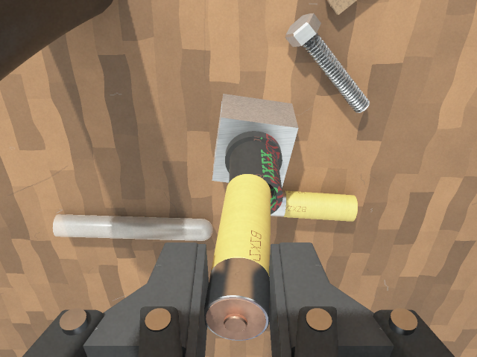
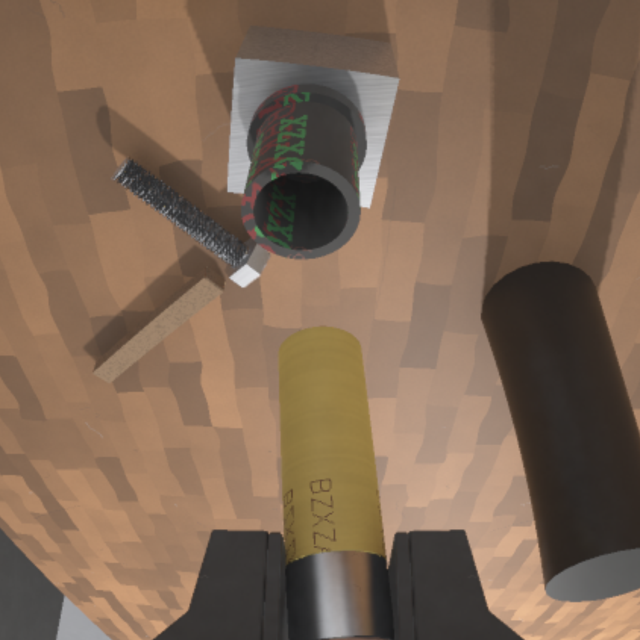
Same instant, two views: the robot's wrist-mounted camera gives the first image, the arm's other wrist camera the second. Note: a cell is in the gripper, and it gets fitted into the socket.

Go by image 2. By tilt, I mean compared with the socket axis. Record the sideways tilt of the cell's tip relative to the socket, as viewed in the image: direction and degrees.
Left, 5°

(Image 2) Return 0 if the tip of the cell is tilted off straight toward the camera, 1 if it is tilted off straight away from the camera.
0

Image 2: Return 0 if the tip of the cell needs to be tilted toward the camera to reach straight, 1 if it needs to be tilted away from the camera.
1

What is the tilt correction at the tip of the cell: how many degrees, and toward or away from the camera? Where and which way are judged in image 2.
4° away from the camera

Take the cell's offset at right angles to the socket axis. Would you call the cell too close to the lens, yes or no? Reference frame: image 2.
No

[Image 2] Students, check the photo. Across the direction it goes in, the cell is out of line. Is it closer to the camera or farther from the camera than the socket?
Farther

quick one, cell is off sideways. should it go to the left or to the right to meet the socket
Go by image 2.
to the left

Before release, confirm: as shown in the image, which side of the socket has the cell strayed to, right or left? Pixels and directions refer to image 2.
Right
